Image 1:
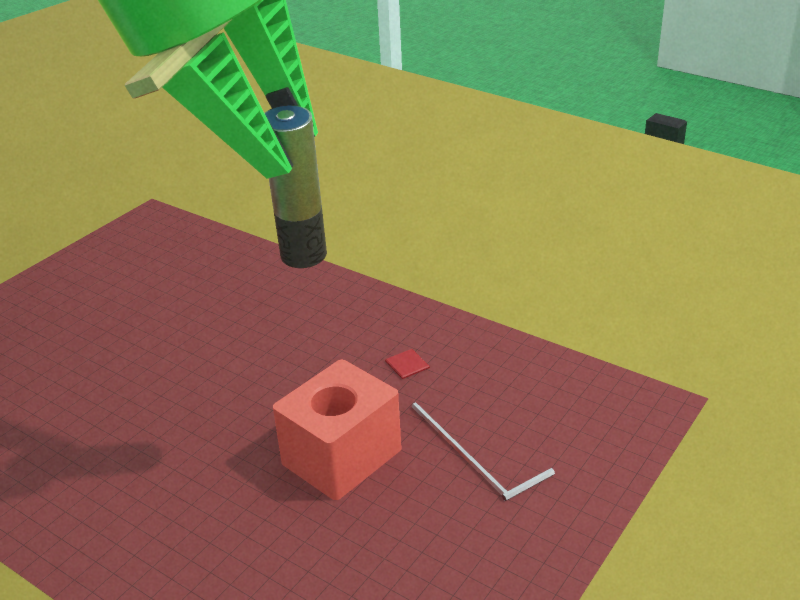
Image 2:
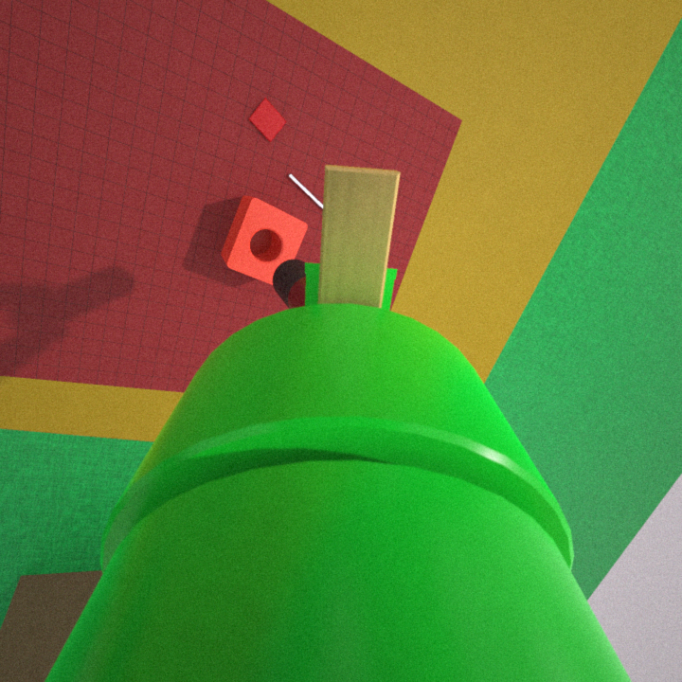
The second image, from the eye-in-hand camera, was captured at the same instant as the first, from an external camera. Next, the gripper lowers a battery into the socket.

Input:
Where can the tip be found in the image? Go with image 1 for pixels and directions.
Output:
(303, 254)

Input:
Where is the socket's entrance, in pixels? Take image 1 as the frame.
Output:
(333, 399)

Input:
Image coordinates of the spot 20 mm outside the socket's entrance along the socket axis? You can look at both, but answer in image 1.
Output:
(329, 368)

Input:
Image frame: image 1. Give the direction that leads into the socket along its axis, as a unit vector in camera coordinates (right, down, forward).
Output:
[0.04, 0.82, 0.57]

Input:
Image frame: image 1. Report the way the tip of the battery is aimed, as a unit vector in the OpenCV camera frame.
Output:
[0.04, 0.76, 0.65]

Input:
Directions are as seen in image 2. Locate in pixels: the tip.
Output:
(292, 279)

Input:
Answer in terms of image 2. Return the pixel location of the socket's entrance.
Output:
(266, 246)

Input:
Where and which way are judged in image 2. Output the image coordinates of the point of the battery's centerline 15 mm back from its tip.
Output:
(302, 289)

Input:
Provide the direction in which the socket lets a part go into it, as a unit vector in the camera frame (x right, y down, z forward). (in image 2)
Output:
[-0.37, -0.39, 0.84]

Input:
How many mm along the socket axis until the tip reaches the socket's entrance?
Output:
87.1 mm

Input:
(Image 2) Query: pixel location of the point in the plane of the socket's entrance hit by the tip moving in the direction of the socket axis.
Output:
(258, 249)

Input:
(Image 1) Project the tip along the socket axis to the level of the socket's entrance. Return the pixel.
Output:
(321, 400)

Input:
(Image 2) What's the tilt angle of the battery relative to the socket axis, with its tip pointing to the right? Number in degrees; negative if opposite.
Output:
-2

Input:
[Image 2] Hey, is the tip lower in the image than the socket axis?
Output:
Yes

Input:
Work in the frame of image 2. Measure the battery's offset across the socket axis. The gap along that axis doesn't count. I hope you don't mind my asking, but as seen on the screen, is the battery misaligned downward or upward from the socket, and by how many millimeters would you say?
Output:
Downward, 2.2 mm

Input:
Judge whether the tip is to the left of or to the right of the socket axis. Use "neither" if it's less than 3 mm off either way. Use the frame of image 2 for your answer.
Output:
Left

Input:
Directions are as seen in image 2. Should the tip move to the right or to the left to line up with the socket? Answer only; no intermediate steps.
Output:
Right

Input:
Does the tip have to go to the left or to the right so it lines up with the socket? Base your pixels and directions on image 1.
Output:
Right

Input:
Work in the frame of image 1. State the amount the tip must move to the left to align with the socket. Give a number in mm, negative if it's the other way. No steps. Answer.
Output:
-6.0
